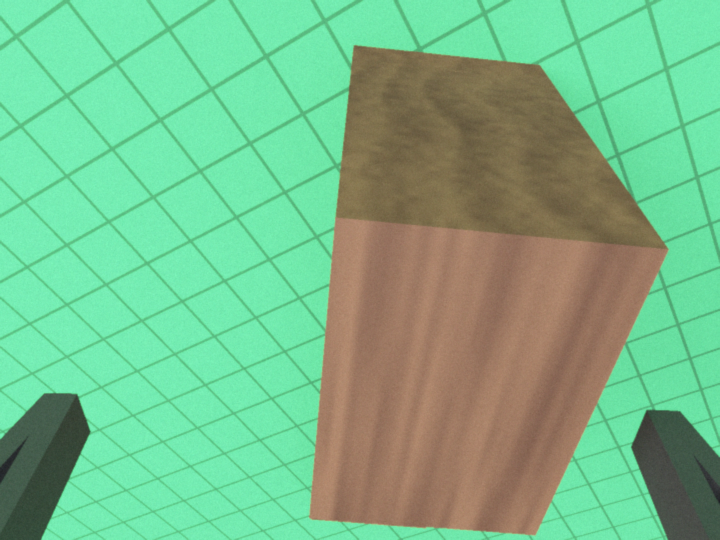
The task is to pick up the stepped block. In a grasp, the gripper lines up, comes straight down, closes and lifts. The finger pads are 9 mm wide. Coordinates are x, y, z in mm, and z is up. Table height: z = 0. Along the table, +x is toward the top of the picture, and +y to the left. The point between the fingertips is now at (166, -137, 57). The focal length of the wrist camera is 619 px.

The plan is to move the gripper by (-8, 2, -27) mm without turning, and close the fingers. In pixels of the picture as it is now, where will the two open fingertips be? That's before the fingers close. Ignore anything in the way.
(135, 334) and (566, 346)

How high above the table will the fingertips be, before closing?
29 mm

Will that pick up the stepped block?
Yes
